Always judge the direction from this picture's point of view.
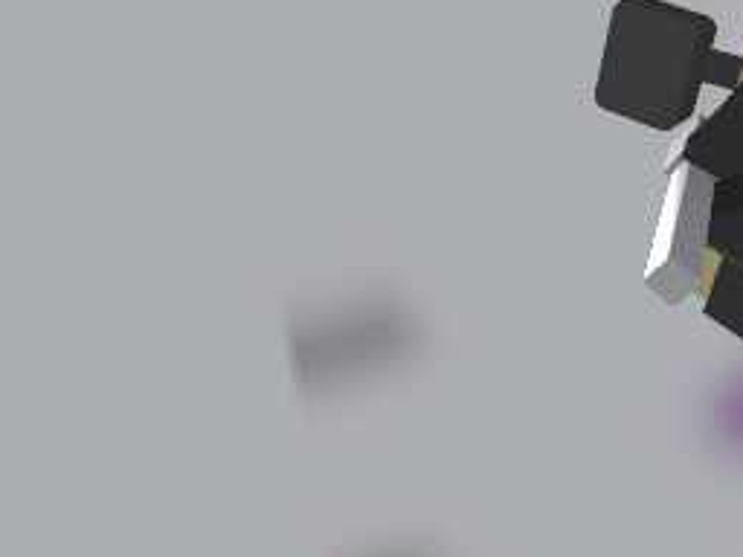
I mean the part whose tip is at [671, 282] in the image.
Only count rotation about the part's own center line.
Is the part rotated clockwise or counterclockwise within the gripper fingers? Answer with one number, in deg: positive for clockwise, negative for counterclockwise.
27

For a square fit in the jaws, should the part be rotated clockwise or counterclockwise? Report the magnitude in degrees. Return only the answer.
27° counterclockwise
